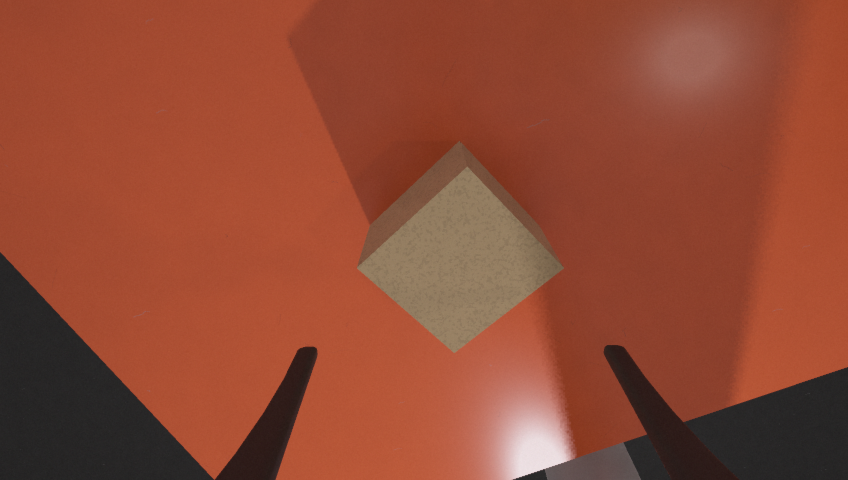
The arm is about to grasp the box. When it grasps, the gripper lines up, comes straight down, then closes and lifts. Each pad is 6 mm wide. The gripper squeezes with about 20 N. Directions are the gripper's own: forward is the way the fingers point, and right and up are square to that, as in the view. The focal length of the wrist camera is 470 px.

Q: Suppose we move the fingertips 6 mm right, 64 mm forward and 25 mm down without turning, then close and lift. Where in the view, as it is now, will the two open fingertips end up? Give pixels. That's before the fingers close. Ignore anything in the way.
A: (363, 312) and (564, 310)

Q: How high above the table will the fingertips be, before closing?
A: 27 mm

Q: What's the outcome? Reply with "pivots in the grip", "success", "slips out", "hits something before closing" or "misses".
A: slips out

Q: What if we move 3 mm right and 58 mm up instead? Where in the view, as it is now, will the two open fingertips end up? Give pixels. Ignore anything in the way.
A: (306, 189) and (640, 186)

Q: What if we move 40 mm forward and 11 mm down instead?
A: (340, 315) and (568, 314)

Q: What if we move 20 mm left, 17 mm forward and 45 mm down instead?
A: (290, 416) and (526, 415)

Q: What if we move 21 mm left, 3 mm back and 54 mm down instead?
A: (275, 471) and (530, 470)

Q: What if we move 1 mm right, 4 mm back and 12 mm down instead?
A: (319, 388) and (605, 386)

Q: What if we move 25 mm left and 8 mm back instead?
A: (236, 367) and (535, 365)

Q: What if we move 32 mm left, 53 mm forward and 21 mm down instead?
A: (278, 319) and (488, 318)

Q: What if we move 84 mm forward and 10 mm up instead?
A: (351, 232) and (548, 230)
